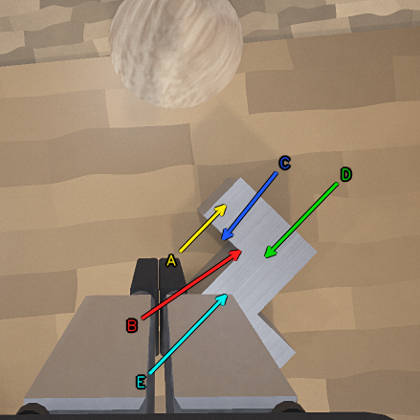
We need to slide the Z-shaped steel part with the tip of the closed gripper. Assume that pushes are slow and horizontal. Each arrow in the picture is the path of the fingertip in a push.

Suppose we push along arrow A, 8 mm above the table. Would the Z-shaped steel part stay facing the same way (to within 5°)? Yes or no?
No
